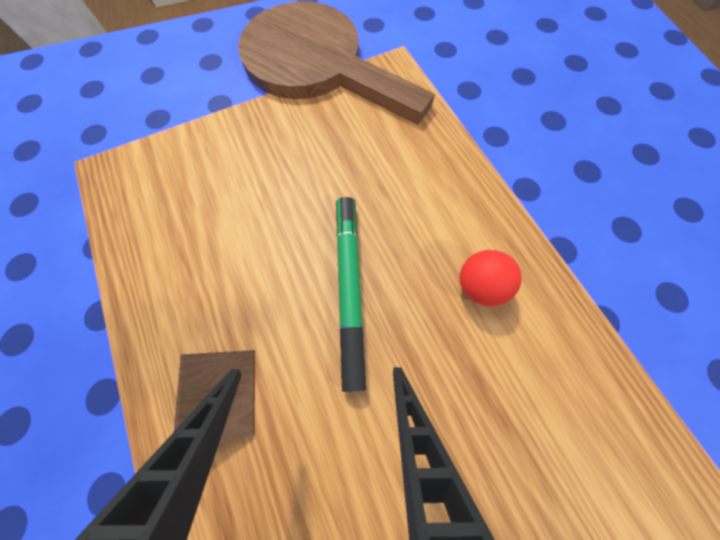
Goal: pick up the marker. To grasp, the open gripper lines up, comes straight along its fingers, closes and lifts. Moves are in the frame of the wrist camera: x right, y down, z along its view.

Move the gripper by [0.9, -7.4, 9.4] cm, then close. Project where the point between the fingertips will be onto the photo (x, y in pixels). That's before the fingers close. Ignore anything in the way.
[346, 232]

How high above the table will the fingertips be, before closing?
0.8 cm

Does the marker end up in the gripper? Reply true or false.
true
